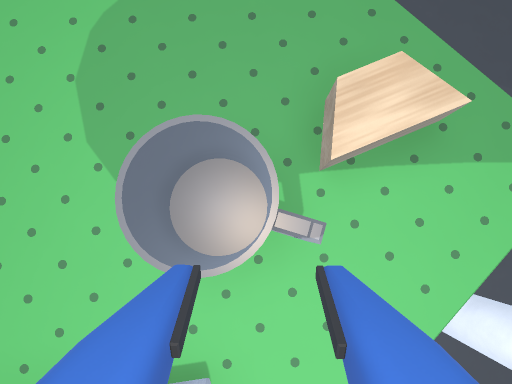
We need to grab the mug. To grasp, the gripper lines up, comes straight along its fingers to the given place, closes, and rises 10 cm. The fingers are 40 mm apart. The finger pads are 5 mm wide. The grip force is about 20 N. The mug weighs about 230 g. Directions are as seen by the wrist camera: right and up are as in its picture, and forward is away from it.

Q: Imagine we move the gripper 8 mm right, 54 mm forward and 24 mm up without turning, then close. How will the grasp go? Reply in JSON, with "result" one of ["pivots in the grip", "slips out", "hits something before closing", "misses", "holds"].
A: {"result": "holds"}

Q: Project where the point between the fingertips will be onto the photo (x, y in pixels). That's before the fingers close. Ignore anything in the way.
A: (272, 199)

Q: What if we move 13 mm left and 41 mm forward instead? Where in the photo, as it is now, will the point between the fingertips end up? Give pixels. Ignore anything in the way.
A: (230, 249)

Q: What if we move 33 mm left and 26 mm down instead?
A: (164, 344)
